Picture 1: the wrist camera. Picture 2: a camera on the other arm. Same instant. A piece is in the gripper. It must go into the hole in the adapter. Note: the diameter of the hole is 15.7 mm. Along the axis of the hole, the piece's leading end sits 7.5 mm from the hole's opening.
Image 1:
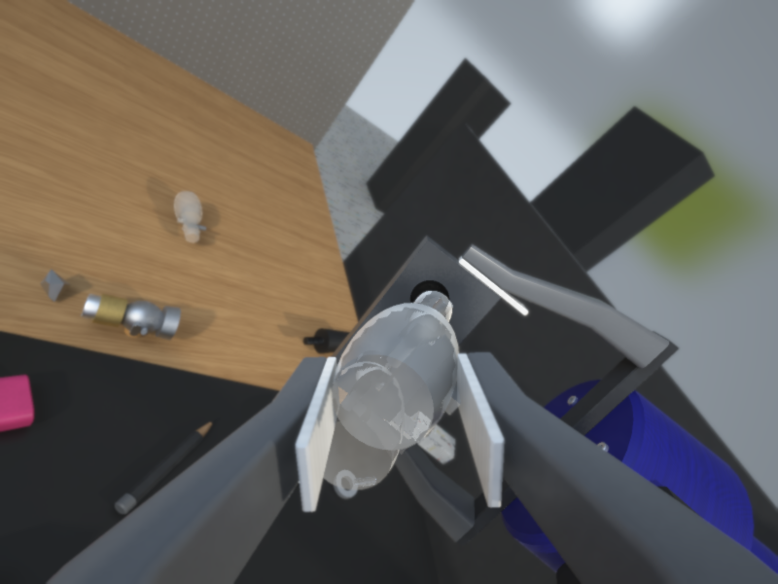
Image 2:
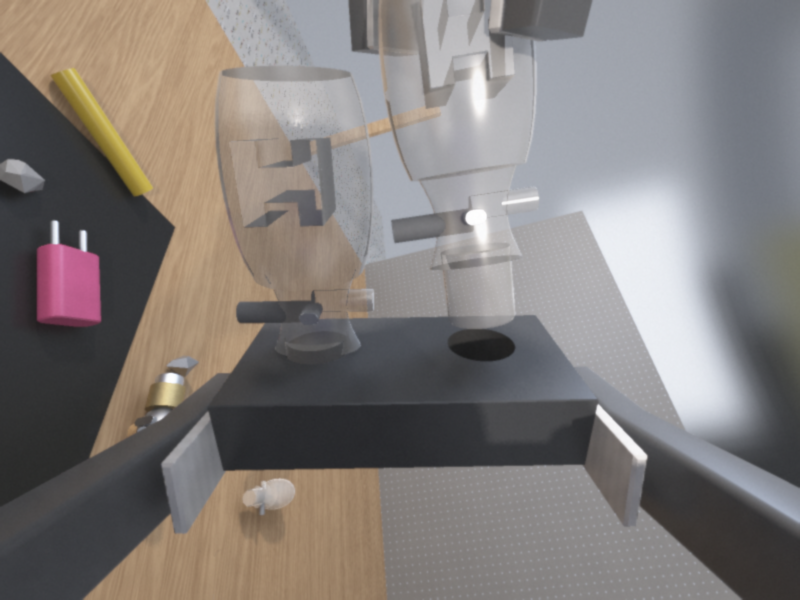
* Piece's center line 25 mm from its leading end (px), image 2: [470, 205]
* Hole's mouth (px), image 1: [429, 299]
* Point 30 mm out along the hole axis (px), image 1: [432, 325]
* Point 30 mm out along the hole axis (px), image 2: [489, 216]

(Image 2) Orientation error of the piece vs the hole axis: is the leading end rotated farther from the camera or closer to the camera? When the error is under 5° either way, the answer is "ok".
Closer

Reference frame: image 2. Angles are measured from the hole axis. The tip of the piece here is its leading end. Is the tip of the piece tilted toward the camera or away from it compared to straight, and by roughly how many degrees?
Toward the camera, 7°
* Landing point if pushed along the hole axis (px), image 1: [432, 303]

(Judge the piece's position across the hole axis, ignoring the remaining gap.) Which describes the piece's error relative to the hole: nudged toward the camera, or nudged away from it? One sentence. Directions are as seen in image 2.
It's nudged toward the camera.

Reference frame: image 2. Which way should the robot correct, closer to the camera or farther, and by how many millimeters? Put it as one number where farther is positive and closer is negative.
+2 mm
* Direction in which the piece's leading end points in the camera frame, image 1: [0.27, -0.26, 0.93]
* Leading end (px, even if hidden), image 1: [433, 308]
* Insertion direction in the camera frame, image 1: [0.07, -0.26, 0.96]
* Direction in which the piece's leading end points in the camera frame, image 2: [0.14, 0.96, 0.24]
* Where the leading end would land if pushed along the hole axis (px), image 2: [479, 347]
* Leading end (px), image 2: [481, 318]
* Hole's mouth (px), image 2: [480, 343]

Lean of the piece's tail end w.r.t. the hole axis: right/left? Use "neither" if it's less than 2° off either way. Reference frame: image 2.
Left

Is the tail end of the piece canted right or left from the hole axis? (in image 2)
Left
